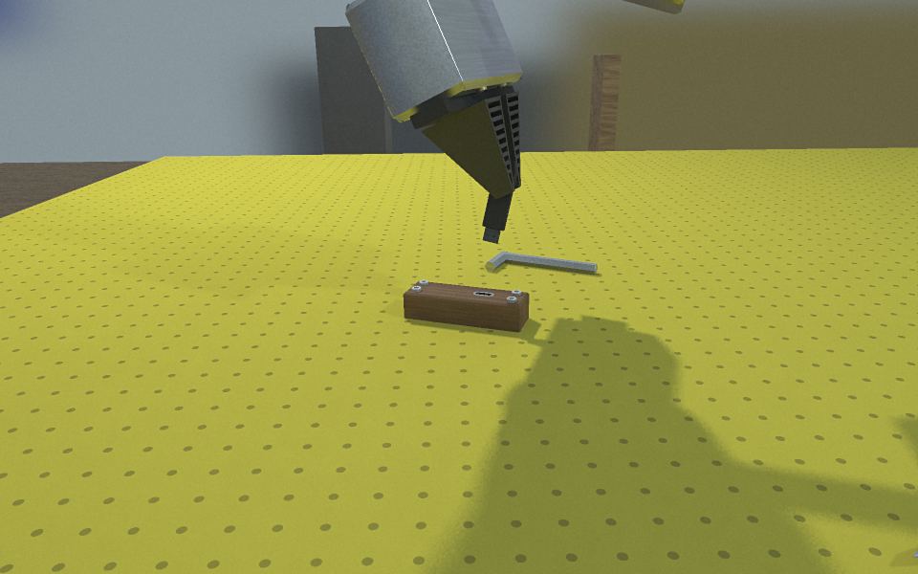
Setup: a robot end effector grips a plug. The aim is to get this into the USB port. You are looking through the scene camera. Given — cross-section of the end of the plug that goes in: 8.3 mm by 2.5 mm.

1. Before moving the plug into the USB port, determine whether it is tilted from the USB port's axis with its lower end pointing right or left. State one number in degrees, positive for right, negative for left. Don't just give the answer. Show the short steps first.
Lower end at (490, 242)
20 mm back along its center line: (498, 203)
If it were straight, that would be at (490, 203)
The difference has a component of 8.6 px right
At about 2.0 px/mm, that's 8.6 / 2.0 = 4.3 mm
Its top leans asin(4.3 / 20) = 12° that way, so its lower end points left
Answer: -12

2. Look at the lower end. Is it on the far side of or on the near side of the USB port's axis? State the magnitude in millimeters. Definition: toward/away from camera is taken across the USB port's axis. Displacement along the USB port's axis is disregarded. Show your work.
Lower end at (490, 242), USB port at (483, 293)
Gap along the axis ≈ 26.9 mm
Pushed straight in, it lands at (489, 291)
Its miss has a component of 2.2 px to the far side
Scale that way ≈ 0.67 px/mm
Offset = 2.2 / 0.67 = 3.3 mm
Answer: 3.3 mm to the far side

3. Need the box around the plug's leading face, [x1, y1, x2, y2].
[482, 240, 497, 243]

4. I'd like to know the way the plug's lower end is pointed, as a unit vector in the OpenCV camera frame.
[-0.21, 0.97, 0.15]

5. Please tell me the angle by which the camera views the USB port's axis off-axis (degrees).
69
